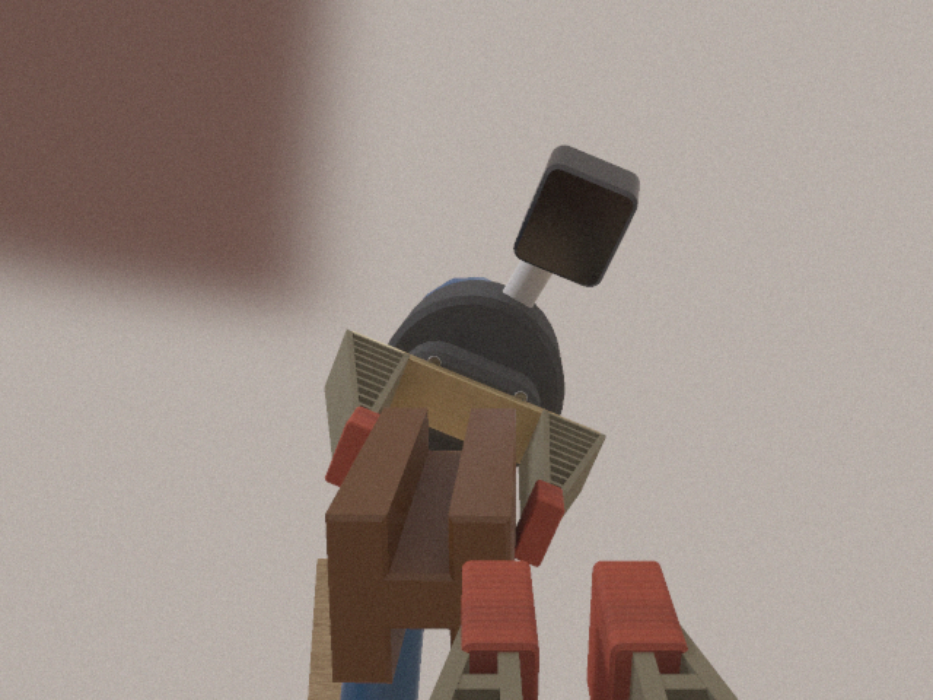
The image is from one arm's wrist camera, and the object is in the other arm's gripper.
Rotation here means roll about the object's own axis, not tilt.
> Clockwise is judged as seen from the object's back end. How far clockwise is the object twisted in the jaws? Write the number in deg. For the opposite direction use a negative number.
23
